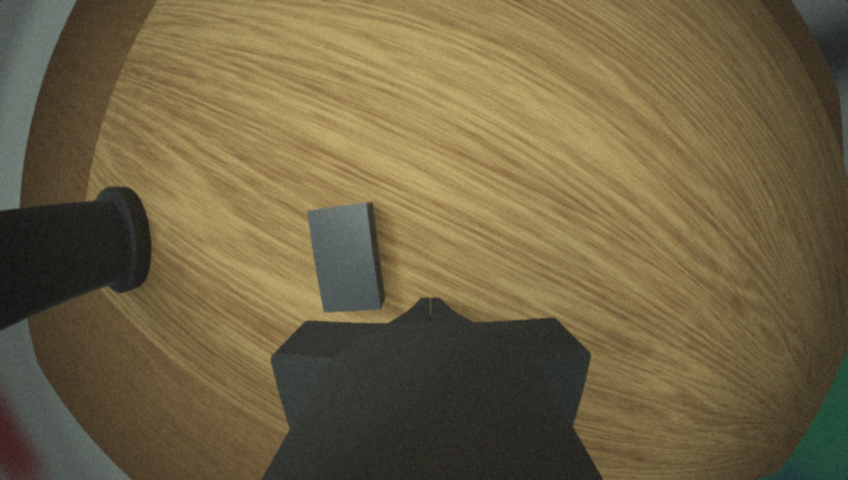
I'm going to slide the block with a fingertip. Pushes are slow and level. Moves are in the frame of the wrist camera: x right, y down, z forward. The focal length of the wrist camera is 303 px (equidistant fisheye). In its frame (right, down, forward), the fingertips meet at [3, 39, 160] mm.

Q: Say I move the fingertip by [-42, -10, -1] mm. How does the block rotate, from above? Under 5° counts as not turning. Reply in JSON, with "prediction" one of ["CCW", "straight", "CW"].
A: {"prediction": "CW"}

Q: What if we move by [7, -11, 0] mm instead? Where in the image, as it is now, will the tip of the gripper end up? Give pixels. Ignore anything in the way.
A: [443, 291]

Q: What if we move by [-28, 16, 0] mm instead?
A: [379, 339]

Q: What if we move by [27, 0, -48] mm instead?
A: [501, 338]

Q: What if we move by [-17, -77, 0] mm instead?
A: [398, 169]

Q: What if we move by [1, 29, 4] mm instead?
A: [431, 358]
